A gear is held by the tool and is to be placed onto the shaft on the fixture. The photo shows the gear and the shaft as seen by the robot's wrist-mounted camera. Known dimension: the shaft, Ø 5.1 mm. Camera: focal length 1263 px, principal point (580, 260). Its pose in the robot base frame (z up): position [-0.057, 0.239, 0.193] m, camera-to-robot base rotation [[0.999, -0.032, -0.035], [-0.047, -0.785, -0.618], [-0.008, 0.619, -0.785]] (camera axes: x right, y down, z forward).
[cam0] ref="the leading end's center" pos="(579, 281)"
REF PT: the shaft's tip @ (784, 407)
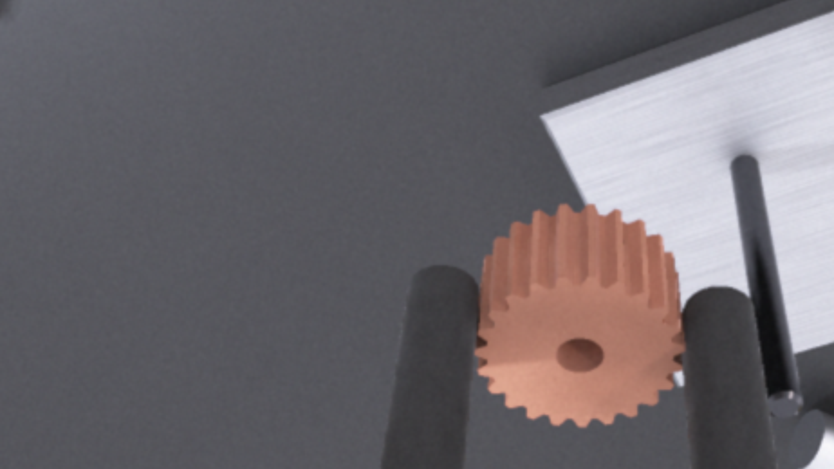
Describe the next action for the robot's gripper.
Swing the gear's back end 2 deg to the near side, pivoting on its leading end. Shift the gear 25.2 mm right and 25.8 mm to the far side. Then push it straight on.
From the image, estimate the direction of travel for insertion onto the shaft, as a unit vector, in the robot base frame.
[0.00, 0.00, -1.00]
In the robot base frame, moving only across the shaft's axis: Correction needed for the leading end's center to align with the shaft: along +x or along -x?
+x
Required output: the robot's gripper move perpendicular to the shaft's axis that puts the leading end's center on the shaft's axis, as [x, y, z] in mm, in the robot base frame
[26.9, -24.0, 0.0]
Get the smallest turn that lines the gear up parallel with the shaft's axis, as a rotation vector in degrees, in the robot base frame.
[-2, 0, 0]
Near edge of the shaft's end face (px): (784, 397)
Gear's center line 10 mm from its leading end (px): (579, 336)
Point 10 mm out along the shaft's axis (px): (793, 462)
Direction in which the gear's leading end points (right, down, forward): [0.00, -0.65, 0.76]
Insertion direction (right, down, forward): [0.01, -0.62, 0.79]
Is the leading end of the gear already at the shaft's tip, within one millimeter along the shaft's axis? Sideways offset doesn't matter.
Yes
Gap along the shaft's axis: 0.6 mm
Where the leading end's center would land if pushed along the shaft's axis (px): (579, 278)
